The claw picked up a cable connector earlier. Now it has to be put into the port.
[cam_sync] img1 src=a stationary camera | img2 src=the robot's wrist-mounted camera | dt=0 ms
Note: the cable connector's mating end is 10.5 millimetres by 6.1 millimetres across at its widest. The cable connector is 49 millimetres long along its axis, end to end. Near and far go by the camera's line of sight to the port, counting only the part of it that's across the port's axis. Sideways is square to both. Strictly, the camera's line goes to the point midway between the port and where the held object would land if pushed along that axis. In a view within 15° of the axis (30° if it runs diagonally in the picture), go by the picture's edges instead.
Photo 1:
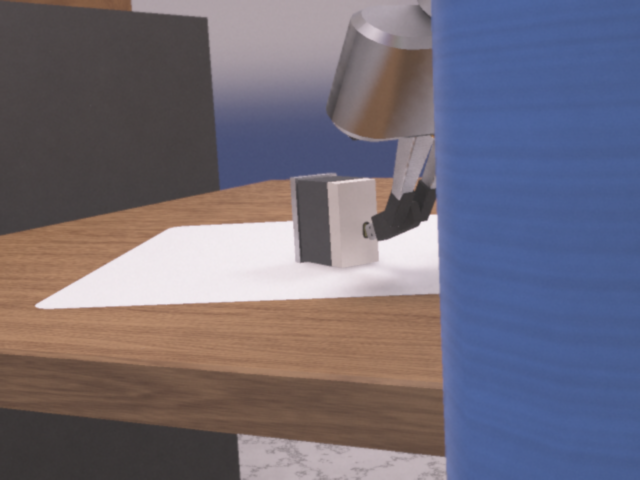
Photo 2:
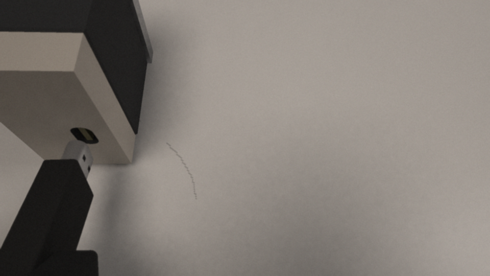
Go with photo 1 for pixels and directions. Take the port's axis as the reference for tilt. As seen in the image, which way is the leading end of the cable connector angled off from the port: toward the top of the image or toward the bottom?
bottom
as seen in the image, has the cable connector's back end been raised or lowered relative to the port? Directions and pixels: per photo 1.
it's been raised.
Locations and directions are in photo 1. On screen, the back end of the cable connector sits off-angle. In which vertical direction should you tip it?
Down
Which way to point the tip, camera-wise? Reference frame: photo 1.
Toward the camera.
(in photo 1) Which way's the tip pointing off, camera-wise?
Away from the camera.
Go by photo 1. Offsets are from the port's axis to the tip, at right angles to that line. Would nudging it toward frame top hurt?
No
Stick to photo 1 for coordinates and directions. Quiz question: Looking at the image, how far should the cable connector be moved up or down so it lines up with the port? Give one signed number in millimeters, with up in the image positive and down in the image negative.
+1.2 mm
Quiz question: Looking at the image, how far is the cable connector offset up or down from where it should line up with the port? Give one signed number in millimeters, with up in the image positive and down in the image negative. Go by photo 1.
-1.2 mm
